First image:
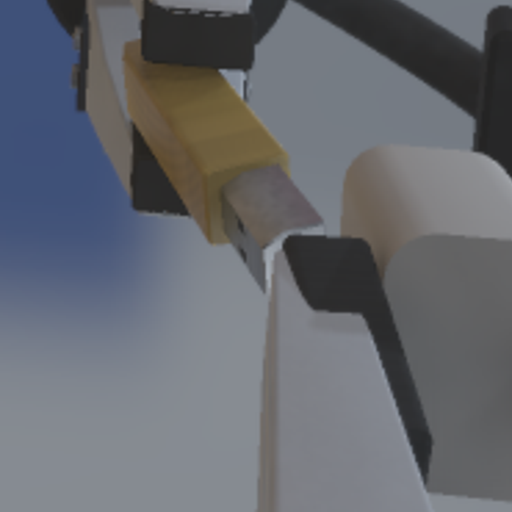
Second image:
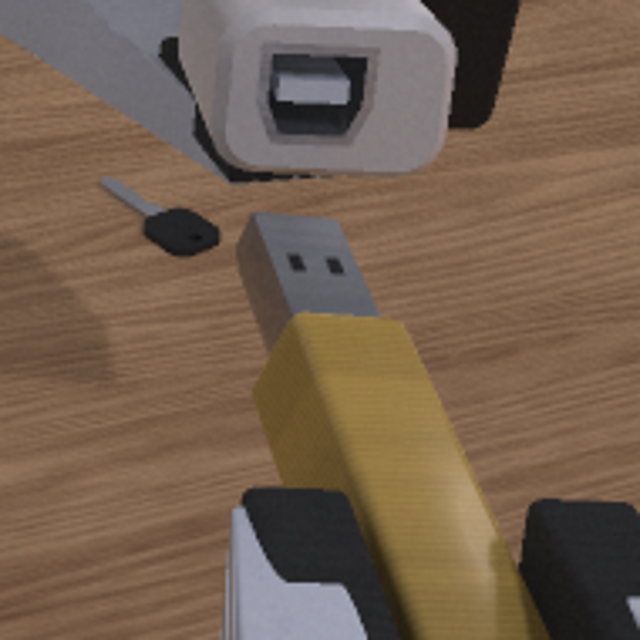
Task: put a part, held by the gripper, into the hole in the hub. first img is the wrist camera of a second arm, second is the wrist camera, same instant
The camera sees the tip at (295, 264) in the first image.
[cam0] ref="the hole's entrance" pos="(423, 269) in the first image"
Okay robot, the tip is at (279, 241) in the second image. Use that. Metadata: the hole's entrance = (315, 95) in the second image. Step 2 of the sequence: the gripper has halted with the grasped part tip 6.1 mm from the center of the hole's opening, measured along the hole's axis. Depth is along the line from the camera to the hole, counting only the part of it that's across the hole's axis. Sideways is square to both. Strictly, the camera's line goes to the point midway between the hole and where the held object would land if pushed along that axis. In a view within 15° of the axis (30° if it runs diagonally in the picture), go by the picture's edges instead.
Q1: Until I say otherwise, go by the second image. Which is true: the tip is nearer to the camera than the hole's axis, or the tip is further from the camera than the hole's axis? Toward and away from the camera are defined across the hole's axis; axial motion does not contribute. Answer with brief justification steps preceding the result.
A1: Tip at (279, 241), hole at (315, 95)
Gap along the axis ≈ 6.1 mm
Pushed straight in, it lands at (264, 207)
Its miss has a component of 81.1 px further from the camera
Scale that way ≈ 9.96 px/mm
Offset = 81.1 / 9.96 = 8.1 mm
=> Further
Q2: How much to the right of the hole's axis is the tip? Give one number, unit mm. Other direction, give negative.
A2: -8.8
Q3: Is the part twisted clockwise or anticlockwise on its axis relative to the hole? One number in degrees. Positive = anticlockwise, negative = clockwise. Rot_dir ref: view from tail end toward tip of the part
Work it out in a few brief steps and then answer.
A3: Across its tip, its midline runs from (237, 237) to (320, 245)
Matched to the hole, that would run from (235, 243) to (322, 239)
So it's rolled about 10° clockwise
=> -10
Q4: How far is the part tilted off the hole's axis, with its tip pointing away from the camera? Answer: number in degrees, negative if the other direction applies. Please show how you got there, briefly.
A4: Tip at (279, 241)
30 mm back along its center line: (410, 568)
If it were straight, that would be at (377, 467)
The difference has a component of 126.5 px further from the camera
At about 12.36 px/mm, that's 126.5 / 12.36 = 10.2 mm
Its tail end leans asin(10.2 / 30) = 20° that way, so its tip points nearer to the camera
=> -20
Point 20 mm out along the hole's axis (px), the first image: (382, 186)
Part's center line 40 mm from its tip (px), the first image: (168, 87)
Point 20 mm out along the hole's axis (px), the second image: (380, 203)
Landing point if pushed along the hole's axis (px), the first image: (303, 293)
